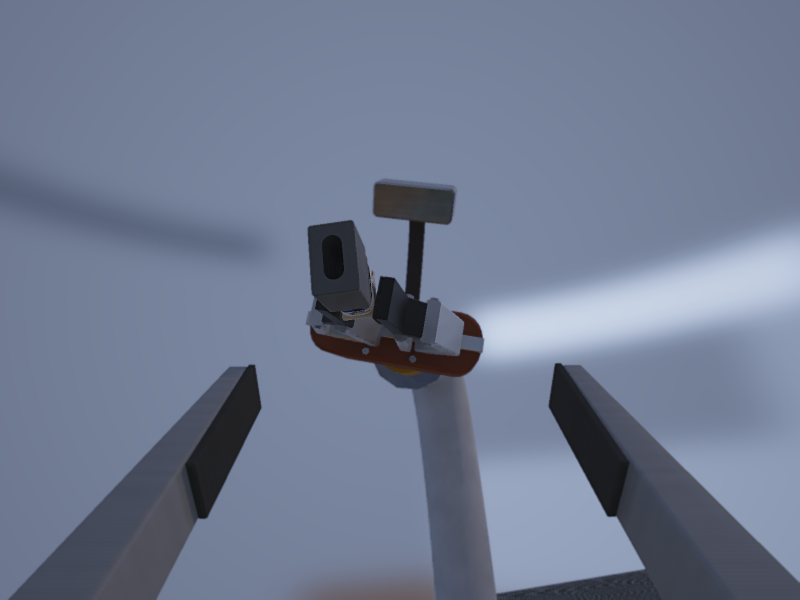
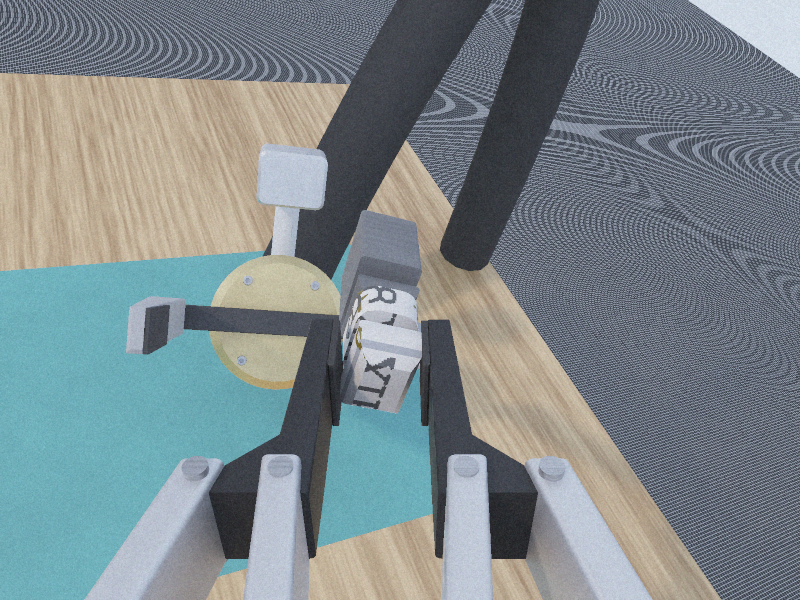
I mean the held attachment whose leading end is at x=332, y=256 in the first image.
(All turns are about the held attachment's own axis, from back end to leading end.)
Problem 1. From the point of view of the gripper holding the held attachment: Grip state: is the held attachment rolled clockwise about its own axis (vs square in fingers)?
yes
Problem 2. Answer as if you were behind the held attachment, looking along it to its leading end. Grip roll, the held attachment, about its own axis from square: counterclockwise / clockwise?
clockwise
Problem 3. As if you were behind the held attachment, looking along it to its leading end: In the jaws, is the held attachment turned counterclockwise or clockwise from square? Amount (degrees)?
clockwise, 17 deg
